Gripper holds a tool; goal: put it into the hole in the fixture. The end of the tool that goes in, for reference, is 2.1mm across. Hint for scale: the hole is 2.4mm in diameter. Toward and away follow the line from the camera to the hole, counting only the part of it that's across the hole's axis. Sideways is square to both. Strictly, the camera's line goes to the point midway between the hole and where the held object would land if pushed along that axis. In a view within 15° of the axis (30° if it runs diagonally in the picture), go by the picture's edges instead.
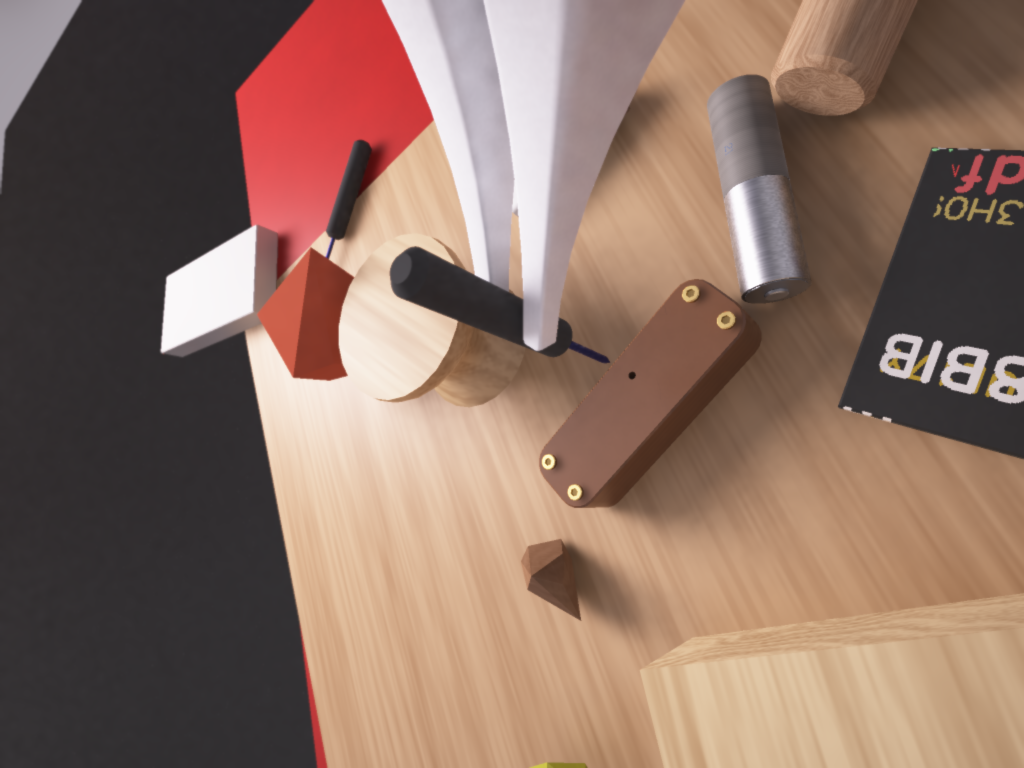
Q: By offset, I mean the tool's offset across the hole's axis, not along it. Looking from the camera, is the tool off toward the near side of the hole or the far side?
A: Near side
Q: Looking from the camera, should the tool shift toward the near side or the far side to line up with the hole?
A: Far side
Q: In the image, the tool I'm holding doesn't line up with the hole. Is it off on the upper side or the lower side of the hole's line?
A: upper
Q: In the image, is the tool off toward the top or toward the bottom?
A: Top
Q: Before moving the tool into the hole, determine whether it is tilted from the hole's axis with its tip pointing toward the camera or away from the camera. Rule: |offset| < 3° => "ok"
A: ok
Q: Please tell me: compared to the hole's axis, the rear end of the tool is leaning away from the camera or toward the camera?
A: Away
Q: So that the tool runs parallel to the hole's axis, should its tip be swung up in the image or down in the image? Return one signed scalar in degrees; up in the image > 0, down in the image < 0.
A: 0
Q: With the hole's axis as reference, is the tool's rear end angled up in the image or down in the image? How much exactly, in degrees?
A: 0°
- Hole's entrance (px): (632, 375)
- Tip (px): (609, 362)
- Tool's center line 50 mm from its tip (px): (497, 312)
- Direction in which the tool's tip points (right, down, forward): [0.59, 0.17, 0.79]
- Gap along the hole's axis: 17 mm
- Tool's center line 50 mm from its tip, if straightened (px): (502, 315)
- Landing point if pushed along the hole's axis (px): (635, 373)
